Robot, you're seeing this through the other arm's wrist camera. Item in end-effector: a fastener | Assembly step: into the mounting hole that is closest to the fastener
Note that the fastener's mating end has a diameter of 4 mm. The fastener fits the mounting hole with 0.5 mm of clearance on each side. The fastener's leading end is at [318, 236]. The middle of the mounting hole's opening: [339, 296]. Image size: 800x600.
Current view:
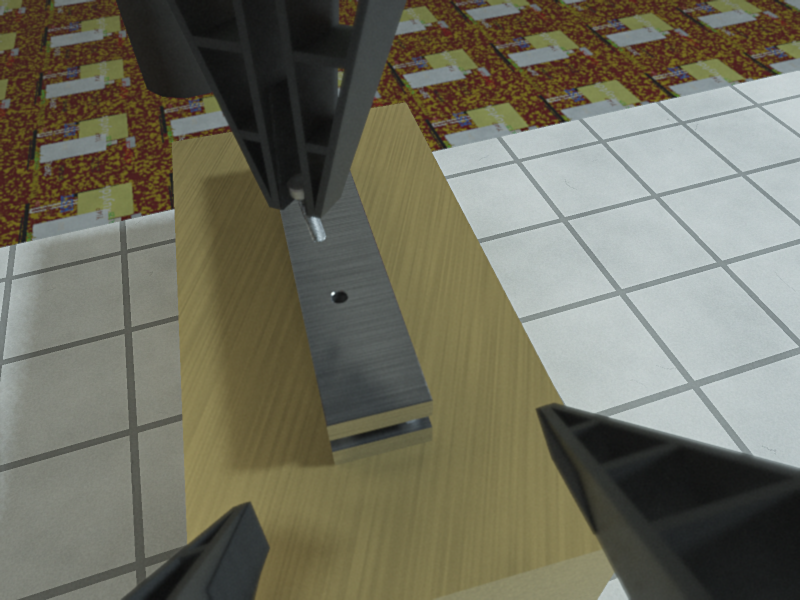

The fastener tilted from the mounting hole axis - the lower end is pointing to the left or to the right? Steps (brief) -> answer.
Lower end at [318, 236]
20 mm back along its center line: [301, 189]
If it were straight, that would be at [309, 178]
The difference has a component of 8.9 px to the left
At about 3.96 px/mm, that's 8.9 / 3.96 = 2.2 mm
Its top leans asin(2.2 / 20) = 6° that way, so its lower end points to the right
Answer: Right

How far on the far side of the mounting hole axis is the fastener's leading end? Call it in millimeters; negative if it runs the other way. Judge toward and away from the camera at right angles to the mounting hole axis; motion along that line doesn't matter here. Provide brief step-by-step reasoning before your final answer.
Lower end at [318, 236], mounting hole at [339, 296]
Gap along the axis ≈ 23.6 mm
Pushed straight in, it lands at [328, 294]
Its miss has a component of 4.1 px further from the camera
Scale that way ≈ 2.37 px/mm
Offset = 4.1 / 2.37 = 1.7 mm
Answer: 1.7

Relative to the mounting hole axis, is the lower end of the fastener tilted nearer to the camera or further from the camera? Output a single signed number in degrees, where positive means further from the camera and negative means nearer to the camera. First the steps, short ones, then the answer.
Lower end at [318, 236]
20 mm back along its center line: [301, 189]
If it were straight, that would be at [309, 178]
The difference has a component of 8.2 px nearer to the camera
At about 2.39 px/mm, that's 8.2 / 2.39 = 3.4 mm
Its top leans asin(3.4 / 20) = 10° that way, so its lower end points further from the camera
Answer: 10

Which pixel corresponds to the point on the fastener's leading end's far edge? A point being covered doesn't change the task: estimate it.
[317, 231]

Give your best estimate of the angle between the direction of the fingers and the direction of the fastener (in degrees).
22 degrees

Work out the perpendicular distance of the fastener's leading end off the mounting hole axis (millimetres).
3.7 mm
